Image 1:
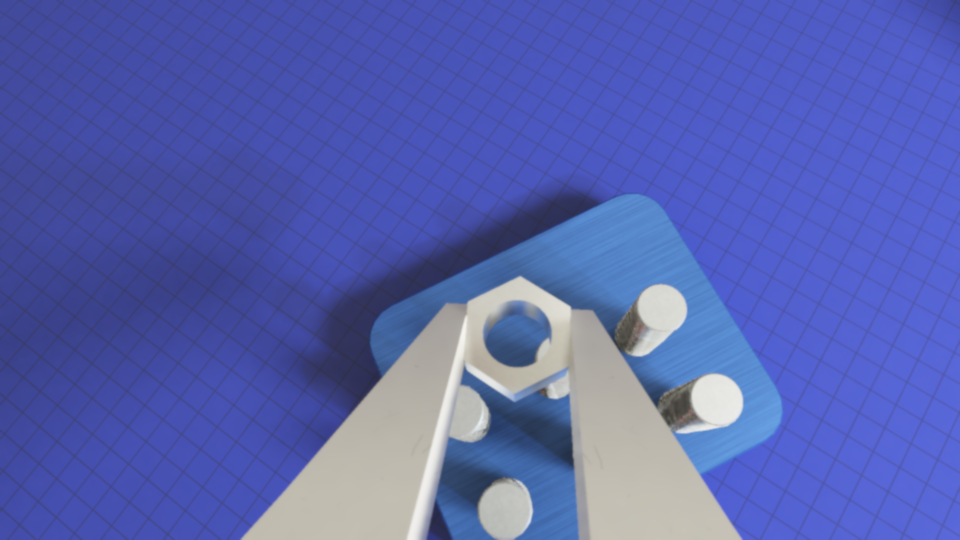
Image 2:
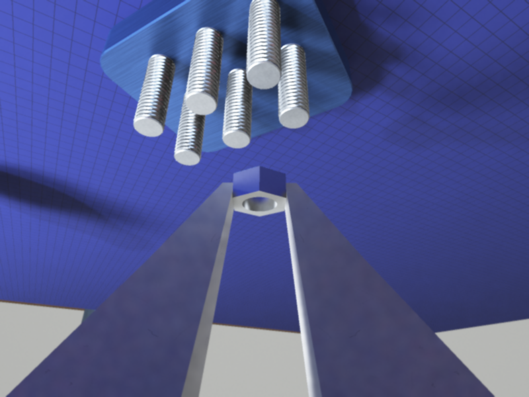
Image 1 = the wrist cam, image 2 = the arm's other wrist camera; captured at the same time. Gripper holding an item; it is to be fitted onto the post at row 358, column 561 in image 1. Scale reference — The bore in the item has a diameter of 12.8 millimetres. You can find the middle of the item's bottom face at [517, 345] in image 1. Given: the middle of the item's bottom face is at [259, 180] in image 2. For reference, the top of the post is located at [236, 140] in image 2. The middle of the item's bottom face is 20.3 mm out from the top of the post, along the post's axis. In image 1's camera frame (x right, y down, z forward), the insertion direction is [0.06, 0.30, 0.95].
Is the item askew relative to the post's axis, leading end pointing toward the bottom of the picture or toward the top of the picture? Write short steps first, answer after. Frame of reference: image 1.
Leading end at [517, 345]
10 mm back along its center line: [517, 333]
If it were straight, that would be at [517, 336]
The difference has a component of 3.2 px toward the top of the picture
At about 5.37 px/mm, that's 3.2 / 5.37 = 0.6 mm
Its rear end leans asin(0.6 / 10) = 3° that way, so its leading end points toward the bottom of the picture
Answer: down

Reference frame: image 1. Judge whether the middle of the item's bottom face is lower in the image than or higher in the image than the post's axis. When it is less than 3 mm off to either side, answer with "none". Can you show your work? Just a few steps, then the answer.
Leading end at [517, 345], post at [561, 358]
Gap along the axis ≈ 20.3 mm
Pushed straight on, it lands at [517, 360]
Its miss has a component of 2.4 px toward the bottom of the picture
Scale that way ≈ 4.38 px/mm
Offset = 2.4 / 4.38 = 0.5 mm
Answer: none
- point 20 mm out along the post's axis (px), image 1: [567, 342]
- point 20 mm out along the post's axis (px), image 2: [234, 181]
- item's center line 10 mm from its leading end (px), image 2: [259, 204]
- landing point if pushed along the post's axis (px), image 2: [260, 138]
